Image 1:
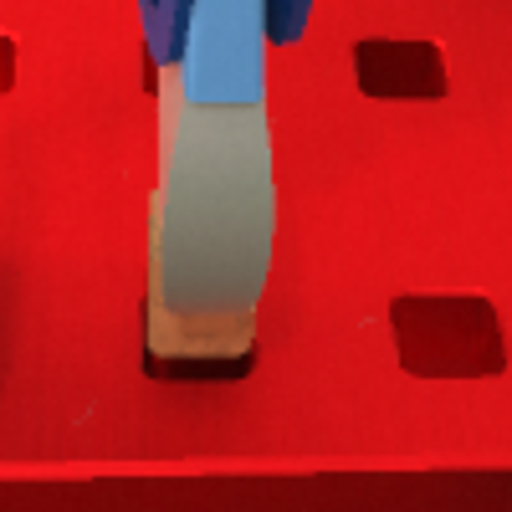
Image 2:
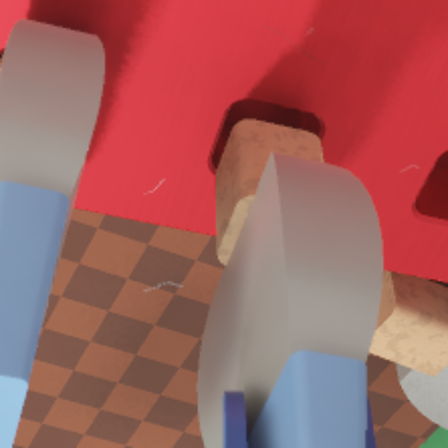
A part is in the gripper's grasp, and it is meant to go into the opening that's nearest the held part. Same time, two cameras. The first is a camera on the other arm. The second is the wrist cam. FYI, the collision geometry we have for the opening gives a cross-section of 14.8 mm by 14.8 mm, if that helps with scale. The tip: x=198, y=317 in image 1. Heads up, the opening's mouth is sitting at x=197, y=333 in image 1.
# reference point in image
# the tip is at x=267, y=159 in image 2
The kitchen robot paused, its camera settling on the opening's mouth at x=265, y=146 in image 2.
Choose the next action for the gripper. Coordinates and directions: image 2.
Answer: It's lined up and straight, so push it straight in.

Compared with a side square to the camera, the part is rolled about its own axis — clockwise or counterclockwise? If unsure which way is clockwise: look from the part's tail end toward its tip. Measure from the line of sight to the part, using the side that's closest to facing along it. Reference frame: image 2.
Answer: clockwise
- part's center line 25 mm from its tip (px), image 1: x=207, y=184
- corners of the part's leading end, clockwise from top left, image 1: x=148, y=280, x=245, y=279, x=249, y=356, x=148, y=357
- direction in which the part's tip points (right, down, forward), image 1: [-0.10, 0.81, 0.58]
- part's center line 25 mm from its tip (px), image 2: x=277, y=272
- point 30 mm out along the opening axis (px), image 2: x=277, y=282
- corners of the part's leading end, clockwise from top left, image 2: x=238, y=116, x=322, y=134, x=293, y=199, x=213, y=182
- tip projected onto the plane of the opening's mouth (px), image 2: x=265, y=146
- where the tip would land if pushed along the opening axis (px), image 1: x=197, y=333

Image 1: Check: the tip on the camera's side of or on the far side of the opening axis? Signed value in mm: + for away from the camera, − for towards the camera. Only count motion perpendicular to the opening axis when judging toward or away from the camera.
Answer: 0.1
